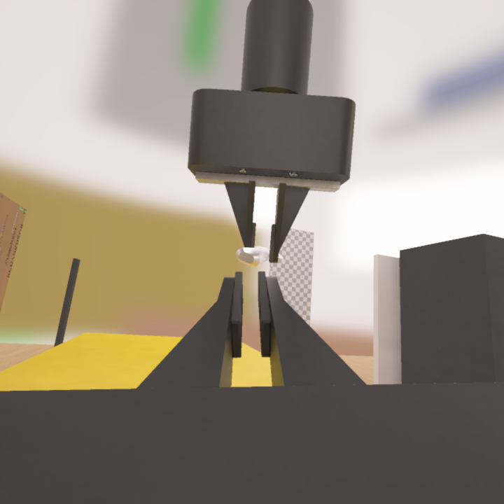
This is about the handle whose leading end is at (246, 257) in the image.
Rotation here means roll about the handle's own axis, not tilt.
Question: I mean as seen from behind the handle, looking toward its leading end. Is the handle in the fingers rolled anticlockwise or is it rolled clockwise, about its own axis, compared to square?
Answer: Anticlockwise
